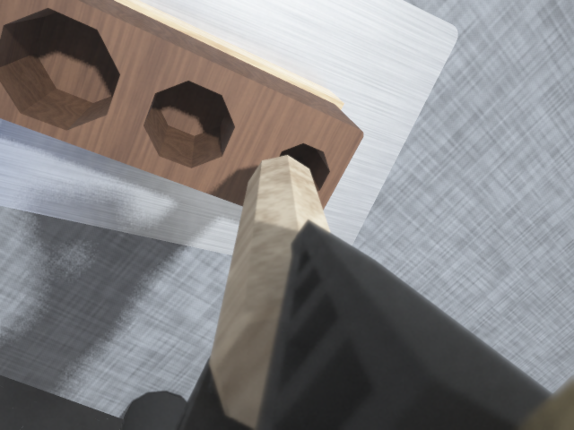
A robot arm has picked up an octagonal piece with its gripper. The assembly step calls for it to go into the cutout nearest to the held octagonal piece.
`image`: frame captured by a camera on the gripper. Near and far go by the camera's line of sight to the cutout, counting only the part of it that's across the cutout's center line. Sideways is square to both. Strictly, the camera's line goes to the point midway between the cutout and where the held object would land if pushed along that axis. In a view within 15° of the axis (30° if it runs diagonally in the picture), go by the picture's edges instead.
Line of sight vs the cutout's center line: 24 deg
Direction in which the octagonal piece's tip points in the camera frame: [-0.03, -0.30, 0.95]
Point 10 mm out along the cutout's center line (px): (304, 178)
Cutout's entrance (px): (301, 171)
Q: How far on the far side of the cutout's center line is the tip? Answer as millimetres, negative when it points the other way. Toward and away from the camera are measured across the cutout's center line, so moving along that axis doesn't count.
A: -13.1
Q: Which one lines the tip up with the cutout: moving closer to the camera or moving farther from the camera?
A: Farther
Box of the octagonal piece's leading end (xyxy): [252, 158, 310, 214]
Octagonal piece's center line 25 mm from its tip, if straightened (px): (290, 212)
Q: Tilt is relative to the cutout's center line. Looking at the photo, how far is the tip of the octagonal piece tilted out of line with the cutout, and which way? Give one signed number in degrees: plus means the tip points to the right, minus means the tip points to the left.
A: 3°
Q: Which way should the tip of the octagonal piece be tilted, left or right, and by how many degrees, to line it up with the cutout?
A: Left, 3 degrees
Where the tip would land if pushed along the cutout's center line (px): (271, 158)
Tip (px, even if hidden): (281, 186)
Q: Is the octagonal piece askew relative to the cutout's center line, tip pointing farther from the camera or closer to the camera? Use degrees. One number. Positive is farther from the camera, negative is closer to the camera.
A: 11
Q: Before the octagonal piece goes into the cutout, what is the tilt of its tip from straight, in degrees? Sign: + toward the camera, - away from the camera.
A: -11°
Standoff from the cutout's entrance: 36.9 mm
